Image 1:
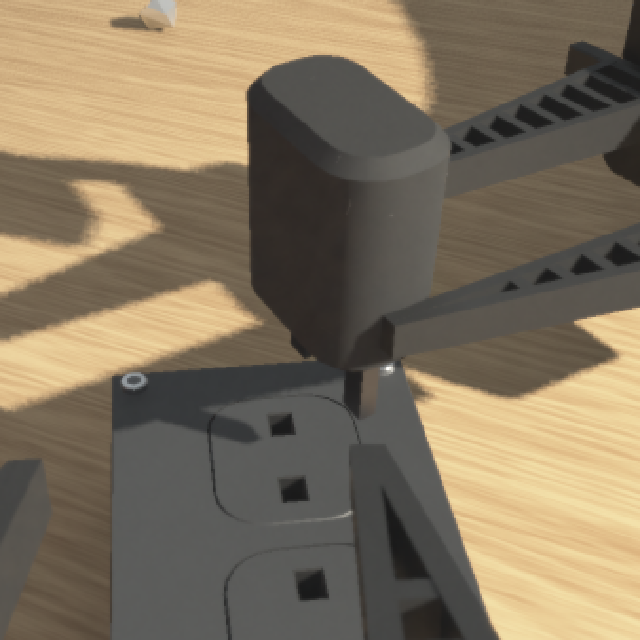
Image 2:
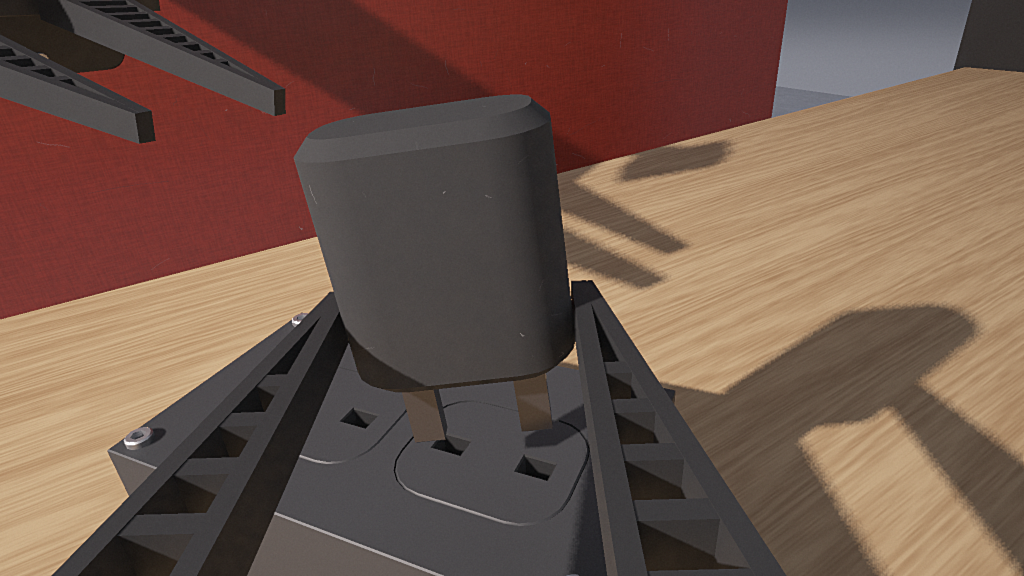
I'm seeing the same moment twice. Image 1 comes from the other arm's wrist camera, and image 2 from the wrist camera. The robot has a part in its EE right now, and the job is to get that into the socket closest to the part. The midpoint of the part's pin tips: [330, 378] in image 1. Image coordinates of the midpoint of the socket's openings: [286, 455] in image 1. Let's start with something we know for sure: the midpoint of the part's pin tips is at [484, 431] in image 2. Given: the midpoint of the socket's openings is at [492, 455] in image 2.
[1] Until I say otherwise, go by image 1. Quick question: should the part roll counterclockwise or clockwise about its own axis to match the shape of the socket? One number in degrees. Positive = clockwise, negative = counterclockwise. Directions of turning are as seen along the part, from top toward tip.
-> +23
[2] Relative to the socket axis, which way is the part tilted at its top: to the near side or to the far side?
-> near side
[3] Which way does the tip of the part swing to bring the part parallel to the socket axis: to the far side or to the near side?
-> near side
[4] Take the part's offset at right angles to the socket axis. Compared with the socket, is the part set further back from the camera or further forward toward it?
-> Further back
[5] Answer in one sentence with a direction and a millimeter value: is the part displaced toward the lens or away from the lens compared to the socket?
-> It is displaced 5.9 mm away from the lens.
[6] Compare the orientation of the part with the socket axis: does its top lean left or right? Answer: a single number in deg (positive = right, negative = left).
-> +1
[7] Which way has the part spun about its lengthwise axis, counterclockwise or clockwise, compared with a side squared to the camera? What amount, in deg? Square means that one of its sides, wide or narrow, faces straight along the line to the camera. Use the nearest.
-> 34° counterclockwise
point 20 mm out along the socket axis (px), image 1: [286, 384]
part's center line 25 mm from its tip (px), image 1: [335, 286]
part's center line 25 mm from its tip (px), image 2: [463, 326]
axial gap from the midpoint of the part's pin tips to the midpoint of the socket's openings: 17.1 mm
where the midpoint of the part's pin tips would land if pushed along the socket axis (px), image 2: [490, 491]
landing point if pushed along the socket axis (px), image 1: [328, 438]
